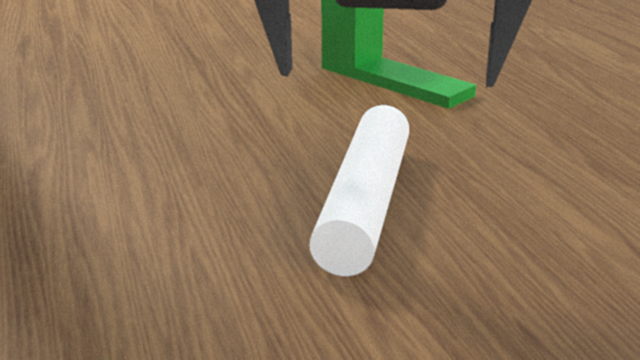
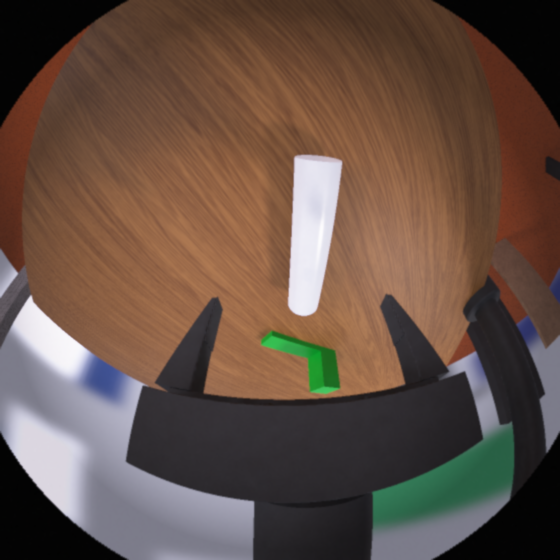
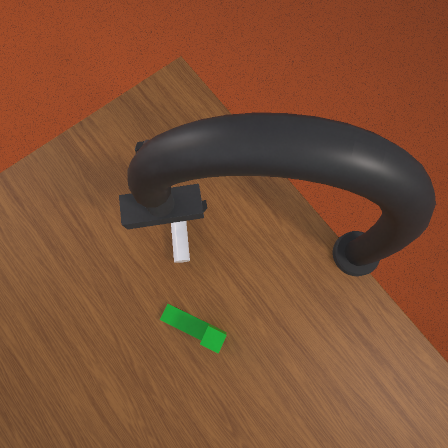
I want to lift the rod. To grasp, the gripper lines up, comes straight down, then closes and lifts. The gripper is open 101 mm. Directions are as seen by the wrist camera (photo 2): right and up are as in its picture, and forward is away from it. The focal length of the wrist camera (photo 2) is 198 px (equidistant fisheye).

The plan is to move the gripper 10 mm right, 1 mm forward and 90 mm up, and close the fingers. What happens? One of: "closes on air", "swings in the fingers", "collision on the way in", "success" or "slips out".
success

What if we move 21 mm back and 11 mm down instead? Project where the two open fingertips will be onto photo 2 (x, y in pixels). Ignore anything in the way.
[209, 328] and [399, 323]

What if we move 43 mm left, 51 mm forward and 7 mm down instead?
[192, 302] and [305, 302]

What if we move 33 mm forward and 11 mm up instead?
[233, 284] and [362, 282]
